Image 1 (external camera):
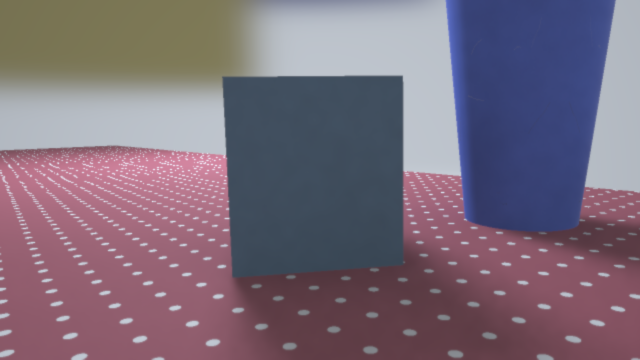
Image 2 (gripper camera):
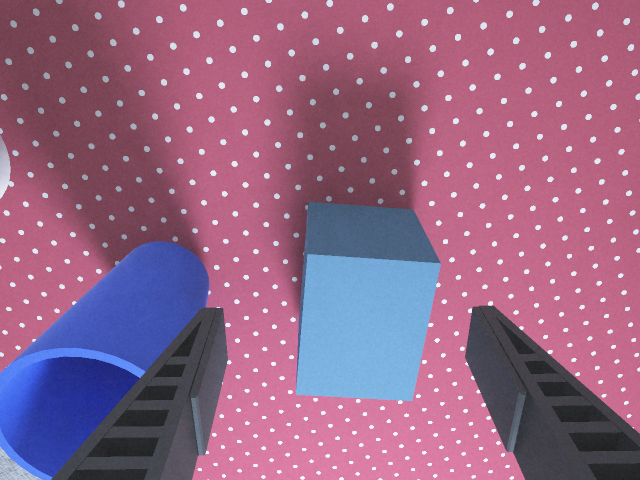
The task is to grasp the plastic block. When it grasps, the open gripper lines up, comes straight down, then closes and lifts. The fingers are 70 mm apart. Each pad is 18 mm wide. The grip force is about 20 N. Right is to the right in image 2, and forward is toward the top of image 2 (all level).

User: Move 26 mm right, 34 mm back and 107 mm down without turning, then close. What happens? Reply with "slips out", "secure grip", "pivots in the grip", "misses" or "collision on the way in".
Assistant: collision on the way in

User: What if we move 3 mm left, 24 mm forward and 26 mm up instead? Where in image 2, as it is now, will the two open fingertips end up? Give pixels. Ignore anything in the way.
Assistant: (184, 315) and (500, 312)

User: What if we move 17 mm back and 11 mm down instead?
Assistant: (235, 356) and (451, 354)

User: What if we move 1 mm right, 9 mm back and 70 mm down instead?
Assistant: (255, 253) and (420, 252)

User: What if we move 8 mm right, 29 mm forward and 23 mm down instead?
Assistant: (257, 212) and (485, 211)

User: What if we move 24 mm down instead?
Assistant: (238, 290) and (448, 289)

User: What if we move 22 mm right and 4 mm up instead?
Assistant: (303, 341) and (550, 339)

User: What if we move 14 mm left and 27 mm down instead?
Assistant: (197, 287) and (404, 285)

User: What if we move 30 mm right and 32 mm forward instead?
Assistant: (331, 232) and (596, 231)
